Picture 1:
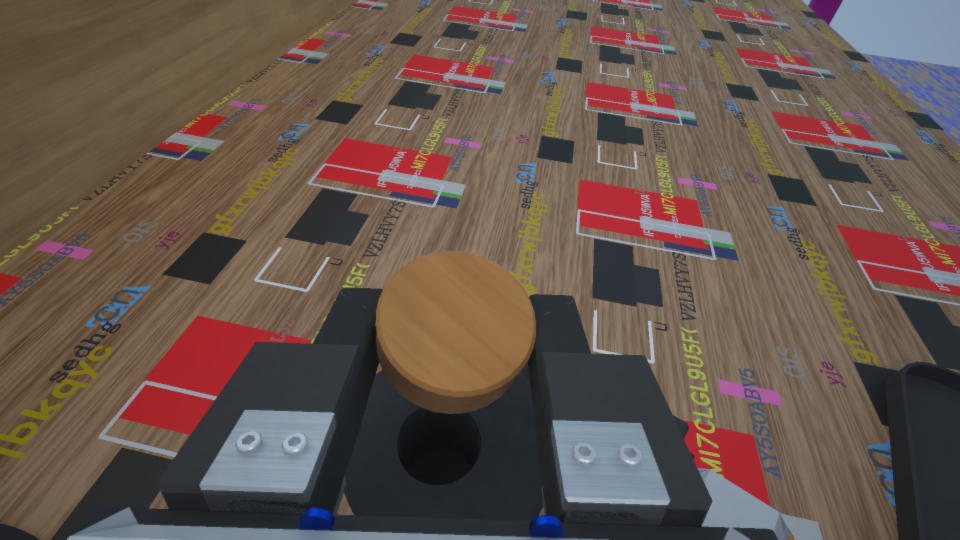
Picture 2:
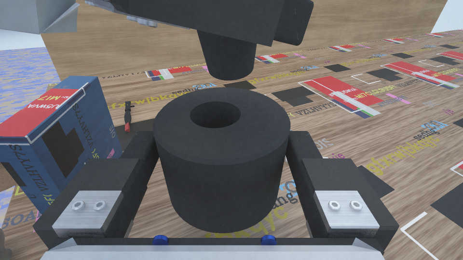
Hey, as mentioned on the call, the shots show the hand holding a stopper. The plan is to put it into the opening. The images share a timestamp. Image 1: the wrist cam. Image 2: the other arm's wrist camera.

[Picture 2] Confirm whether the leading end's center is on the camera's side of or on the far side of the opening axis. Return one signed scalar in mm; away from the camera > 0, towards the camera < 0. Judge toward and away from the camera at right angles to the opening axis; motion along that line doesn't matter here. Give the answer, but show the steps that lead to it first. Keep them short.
Picture 2: leading end at (230, 67), opening at (215, 113)
Picture 1: leading end at (440, 375), opening at (439, 441)
Let g be the gap along the axis, d the offset away from picture 2's camera, and s the offset to the right in picture 2
s ≈ 9.2 mm
In picture 2 it looks 24.3 mm out along the axis: 0.85 g + 0.52 d - 0.02 s = 24.3
In picture 1 it looks 0.8 mm across the axis (right is positive): -0.76 d + 0.65 s = 0.8
Solving: g = 24.6 mm, d = 6.8 mm
So: +6.8

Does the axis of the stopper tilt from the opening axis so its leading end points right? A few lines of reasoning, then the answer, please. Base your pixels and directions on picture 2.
Leading end at (230, 67)
10 mm back along its center line: (229, 49)
If it were straight, that would be at (230, 48)
The difference has a component of 1.4 px left
At about 1.98 px/mm, that's 1.4 / 1.98 = 0.7 mm
Its rear end leans asin(0.7 / 10) = 4° that way, so its leading end points right
So: Yes

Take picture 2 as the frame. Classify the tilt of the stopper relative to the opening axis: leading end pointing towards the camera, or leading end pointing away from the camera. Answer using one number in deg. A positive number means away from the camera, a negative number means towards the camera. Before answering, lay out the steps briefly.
Leading end at (230, 67)
10 mm back along its center line: (229, 49)
If it were straight, that would be at (230, 48)
The difference has a component of 1.2 px towards the camera
At about 0.58 px/mm, that's 1.2 / 0.58 = 2.1 mm
Its rear end leans asin(2.1 / 10) = 12° that way, so its leading end points away from the camera
So: +12
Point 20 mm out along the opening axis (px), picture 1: (438, 415)
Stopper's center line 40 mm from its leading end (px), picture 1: (457, 320)
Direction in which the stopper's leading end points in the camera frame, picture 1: [-0.17, 0.54, 0.83]
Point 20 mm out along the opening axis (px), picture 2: (213, 80)
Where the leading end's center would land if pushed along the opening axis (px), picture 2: (230, 107)
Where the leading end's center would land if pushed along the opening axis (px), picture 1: (441, 410)
